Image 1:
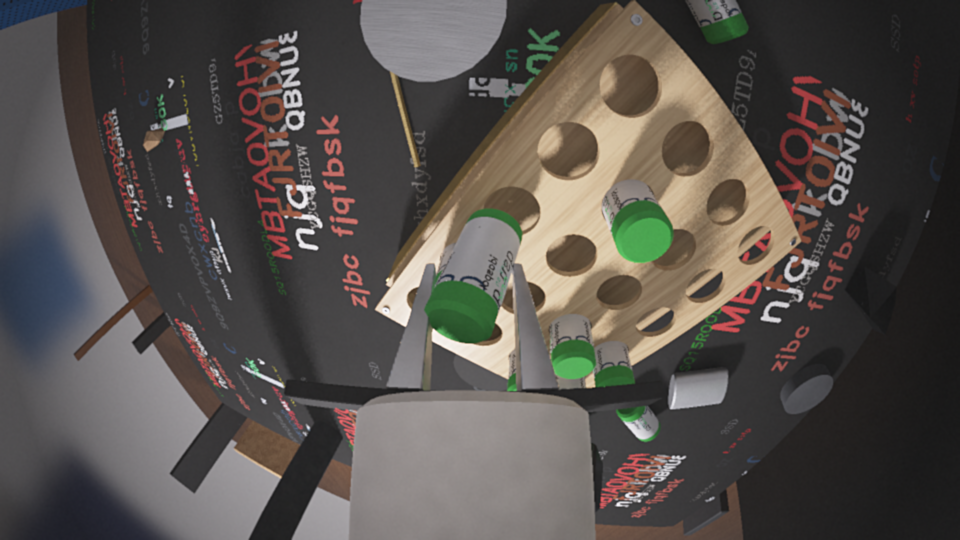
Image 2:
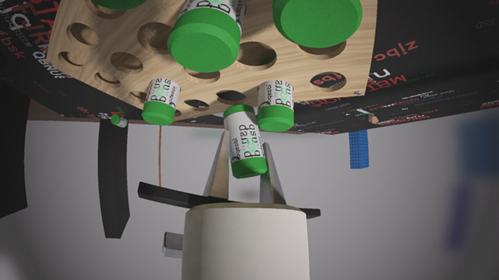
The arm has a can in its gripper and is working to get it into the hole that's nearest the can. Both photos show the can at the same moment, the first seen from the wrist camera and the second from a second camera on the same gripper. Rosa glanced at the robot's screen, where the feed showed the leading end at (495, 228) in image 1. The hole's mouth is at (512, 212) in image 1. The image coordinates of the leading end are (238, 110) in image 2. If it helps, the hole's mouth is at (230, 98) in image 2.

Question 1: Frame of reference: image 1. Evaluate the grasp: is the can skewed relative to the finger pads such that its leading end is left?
No

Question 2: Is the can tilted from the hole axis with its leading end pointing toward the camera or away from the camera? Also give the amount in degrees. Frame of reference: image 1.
Toward, 10°

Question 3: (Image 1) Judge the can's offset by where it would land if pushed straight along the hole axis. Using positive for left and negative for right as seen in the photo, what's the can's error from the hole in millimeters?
+6.4 mm

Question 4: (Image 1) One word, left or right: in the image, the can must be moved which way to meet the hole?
right

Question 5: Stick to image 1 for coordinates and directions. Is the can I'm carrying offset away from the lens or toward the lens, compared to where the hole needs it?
It's offset away from the lens.

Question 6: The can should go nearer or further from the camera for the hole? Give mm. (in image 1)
Nearer, 2.7 mm.

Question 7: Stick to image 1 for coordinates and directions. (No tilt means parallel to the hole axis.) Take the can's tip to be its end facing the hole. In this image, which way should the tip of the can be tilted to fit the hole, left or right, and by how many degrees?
Left, 11 degrees
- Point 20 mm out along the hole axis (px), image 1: (510, 237)
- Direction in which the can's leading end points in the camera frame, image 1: [0.29, -0.72, 0.63]
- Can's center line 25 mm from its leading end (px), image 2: (243, 140)
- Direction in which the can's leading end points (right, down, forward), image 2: [-0.19, -0.93, 0.30]
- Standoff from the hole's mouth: 10.3 mm
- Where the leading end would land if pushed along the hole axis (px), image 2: (239, 98)
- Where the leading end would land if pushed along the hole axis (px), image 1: (497, 216)

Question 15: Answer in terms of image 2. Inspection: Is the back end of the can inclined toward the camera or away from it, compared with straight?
The back end is inclined 5° toward the camera.
